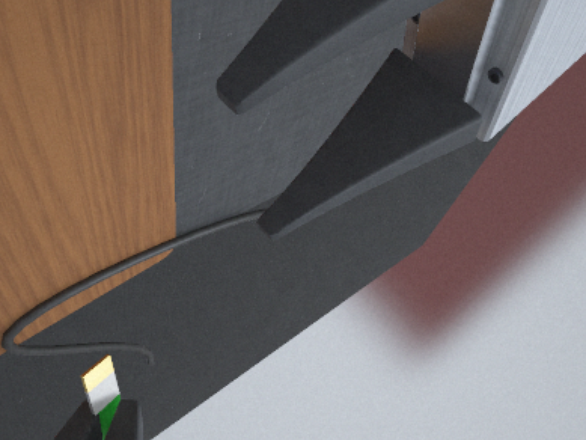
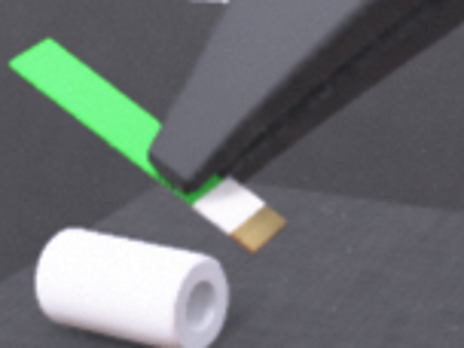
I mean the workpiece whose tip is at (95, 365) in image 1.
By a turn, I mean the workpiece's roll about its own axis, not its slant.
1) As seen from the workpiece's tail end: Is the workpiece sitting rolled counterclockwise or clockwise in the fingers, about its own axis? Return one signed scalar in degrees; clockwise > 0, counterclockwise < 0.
-28
